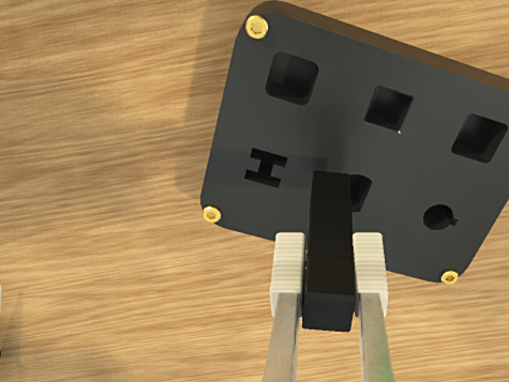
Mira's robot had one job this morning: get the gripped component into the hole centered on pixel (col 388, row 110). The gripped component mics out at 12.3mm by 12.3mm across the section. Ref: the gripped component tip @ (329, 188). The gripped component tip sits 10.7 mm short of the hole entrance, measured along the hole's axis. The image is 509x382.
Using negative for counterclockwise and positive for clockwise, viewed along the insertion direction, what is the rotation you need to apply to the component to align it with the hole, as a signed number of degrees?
+12°

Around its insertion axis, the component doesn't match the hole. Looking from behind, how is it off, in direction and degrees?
Counter-clockwise by 12°

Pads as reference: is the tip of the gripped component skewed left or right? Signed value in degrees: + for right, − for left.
0

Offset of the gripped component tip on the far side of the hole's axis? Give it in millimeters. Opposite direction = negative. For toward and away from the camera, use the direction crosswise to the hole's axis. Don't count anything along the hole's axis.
20.3

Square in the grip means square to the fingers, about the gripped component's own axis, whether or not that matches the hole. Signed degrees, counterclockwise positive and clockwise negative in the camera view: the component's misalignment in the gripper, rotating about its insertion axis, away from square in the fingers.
-6°

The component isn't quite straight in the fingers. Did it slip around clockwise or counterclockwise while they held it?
It slipped around clockwise, 6 degrees.

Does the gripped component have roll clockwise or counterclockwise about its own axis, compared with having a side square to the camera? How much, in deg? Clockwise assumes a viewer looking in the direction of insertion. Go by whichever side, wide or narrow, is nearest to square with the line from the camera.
6° clockwise

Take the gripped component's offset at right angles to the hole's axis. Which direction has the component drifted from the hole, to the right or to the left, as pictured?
It has drifted to the left.

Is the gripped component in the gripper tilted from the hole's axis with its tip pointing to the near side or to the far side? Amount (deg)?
1° to the near side

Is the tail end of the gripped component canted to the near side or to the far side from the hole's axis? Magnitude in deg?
1° to the far side

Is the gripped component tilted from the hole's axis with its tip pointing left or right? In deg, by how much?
1° right

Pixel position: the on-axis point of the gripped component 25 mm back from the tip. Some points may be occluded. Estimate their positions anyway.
(329, 229)

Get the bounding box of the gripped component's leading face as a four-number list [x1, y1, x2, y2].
[310, 170, 350, 205]

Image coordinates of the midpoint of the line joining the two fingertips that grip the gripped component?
(328, 246)

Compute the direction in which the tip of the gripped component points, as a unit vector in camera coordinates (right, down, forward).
[0.01, -0.58, 0.82]

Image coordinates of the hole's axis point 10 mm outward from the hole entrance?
(391, 121)

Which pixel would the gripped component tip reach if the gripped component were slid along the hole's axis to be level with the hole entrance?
(329, 173)

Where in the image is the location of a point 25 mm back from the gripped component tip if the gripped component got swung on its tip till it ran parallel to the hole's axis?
(330, 228)
